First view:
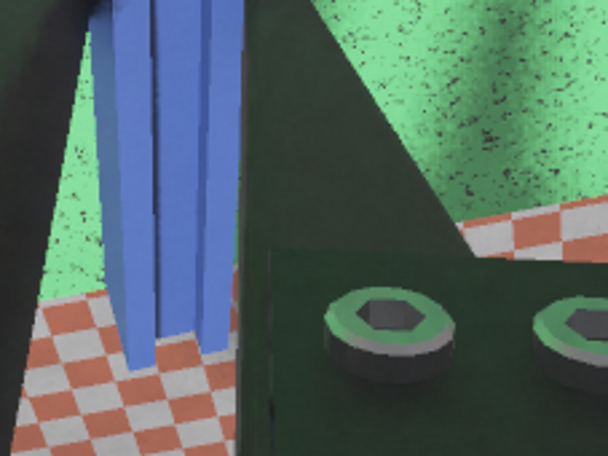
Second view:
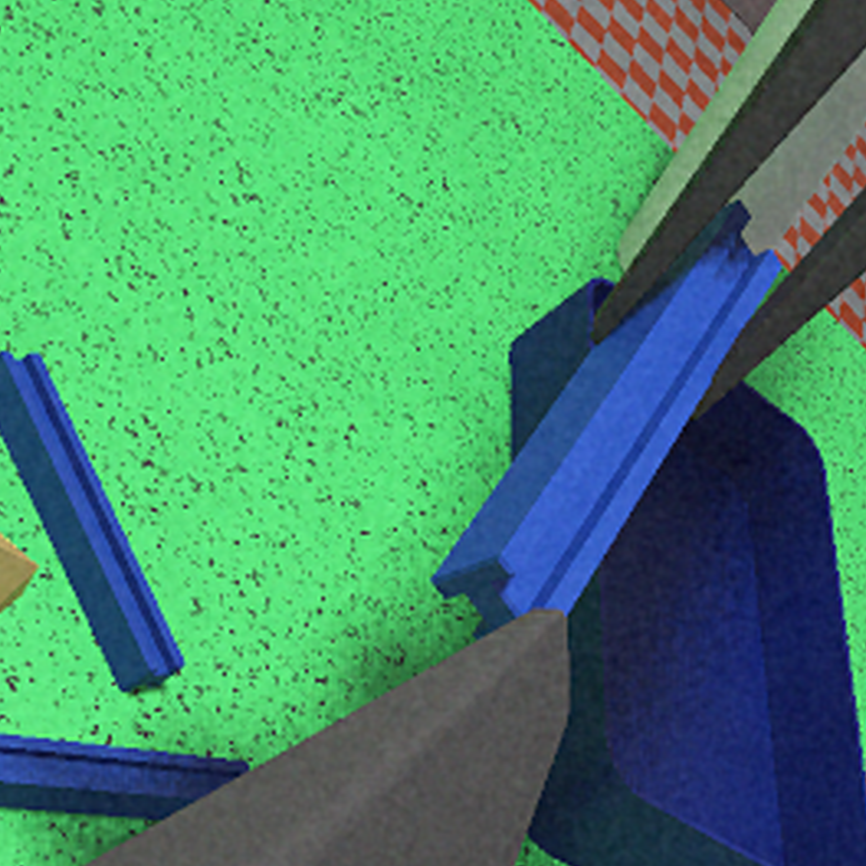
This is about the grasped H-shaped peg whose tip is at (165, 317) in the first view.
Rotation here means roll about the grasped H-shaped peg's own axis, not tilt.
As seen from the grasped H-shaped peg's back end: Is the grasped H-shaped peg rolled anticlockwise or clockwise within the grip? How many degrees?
anticlockwise, 17°
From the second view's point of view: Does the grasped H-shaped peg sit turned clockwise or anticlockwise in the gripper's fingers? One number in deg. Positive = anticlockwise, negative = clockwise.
-17
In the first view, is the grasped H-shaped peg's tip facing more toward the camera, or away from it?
away
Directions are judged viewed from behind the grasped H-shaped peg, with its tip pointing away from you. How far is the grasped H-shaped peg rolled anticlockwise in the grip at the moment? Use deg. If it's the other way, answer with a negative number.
17
